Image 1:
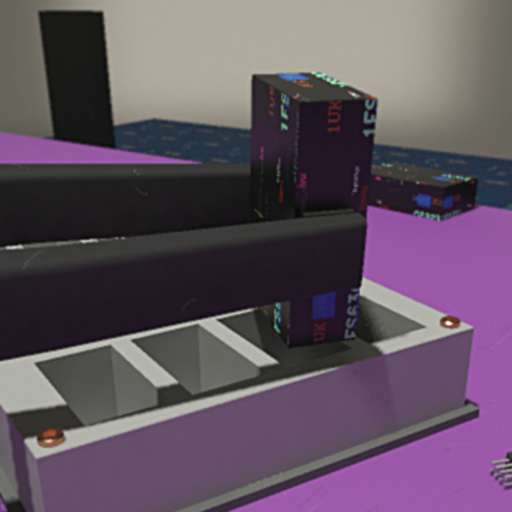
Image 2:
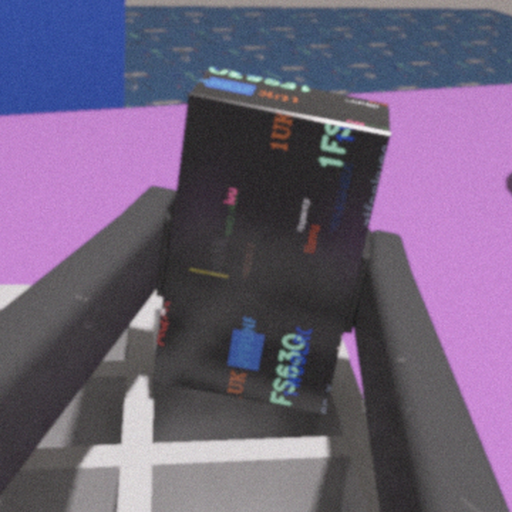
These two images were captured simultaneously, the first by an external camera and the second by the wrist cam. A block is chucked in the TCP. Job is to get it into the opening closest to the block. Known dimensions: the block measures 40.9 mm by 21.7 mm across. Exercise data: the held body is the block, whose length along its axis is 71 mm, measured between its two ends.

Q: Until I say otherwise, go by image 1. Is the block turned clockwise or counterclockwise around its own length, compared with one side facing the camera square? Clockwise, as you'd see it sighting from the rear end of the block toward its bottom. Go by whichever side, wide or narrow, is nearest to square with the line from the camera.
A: Counterclockwise
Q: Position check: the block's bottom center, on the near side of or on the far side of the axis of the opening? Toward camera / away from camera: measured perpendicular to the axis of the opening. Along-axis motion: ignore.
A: Far side
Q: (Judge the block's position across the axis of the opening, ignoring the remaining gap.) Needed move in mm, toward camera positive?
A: 4 mm
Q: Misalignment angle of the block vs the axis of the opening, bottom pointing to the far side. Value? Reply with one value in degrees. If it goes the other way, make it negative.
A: +4
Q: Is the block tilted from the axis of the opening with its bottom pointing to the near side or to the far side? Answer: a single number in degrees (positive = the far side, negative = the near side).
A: +4
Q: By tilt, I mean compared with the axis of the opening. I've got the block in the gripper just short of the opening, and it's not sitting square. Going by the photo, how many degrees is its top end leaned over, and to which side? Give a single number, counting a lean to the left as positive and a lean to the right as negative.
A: -2°
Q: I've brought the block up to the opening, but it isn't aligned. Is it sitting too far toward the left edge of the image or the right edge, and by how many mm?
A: The right edge, 6 mm
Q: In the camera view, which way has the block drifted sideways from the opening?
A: To the right
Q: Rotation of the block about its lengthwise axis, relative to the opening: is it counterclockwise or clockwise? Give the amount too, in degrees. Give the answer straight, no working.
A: Clockwise, 14°
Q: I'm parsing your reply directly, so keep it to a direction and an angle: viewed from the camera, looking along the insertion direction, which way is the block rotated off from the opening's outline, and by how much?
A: clockwise 14°
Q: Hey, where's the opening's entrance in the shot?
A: (280, 333)
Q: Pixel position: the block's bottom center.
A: (298, 315)
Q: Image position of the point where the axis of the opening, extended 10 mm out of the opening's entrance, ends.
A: (281, 304)
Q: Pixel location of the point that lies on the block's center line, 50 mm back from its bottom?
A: (306, 160)
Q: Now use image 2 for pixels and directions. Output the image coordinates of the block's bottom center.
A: (245, 371)
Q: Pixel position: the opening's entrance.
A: (245, 404)
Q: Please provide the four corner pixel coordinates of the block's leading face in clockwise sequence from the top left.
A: (174, 331), (329, 361), (324, 415), (152, 382)
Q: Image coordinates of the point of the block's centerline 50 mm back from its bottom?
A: (279, 187)
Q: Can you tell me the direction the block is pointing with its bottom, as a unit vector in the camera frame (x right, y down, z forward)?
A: [-0.19, 0.90, 0.39]
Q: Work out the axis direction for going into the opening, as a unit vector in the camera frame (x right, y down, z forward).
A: [-0.12, 0.91, 0.40]
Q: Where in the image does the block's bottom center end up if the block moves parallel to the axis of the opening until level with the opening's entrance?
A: (244, 387)
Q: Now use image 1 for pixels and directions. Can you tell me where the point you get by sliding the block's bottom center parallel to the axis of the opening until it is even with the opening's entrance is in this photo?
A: (298, 329)
